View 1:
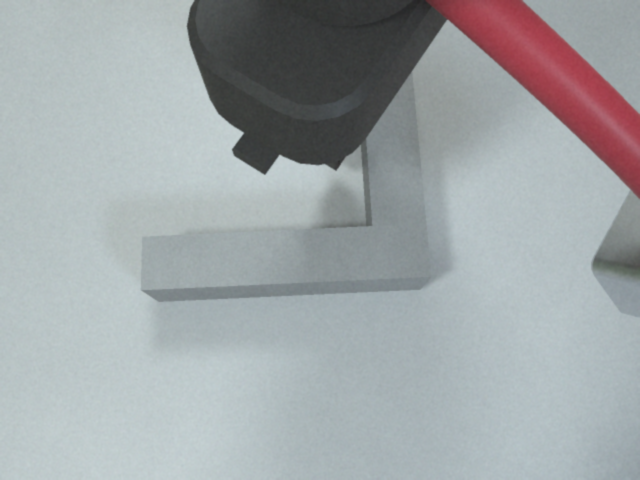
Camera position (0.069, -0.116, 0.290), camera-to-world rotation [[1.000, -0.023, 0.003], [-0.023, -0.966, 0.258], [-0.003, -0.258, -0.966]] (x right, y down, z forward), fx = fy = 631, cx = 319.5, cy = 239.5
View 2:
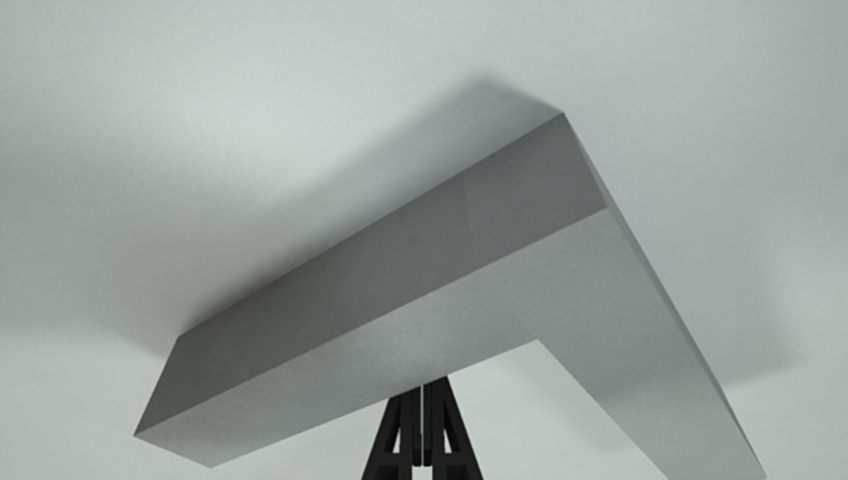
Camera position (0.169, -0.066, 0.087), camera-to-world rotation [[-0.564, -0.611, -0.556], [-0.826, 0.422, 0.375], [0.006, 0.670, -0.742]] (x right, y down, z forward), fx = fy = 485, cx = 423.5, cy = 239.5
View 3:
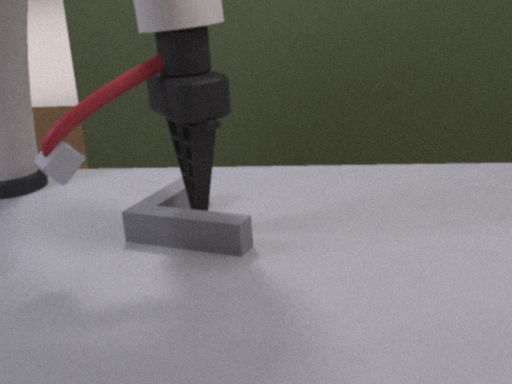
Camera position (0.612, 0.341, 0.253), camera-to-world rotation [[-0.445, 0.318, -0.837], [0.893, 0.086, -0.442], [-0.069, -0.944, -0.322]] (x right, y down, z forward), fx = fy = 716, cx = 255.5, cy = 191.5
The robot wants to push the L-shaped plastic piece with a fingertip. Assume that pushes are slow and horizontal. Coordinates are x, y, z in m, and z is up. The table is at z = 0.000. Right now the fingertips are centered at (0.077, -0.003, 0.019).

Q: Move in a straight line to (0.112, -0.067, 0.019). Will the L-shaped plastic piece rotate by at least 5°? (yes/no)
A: yes
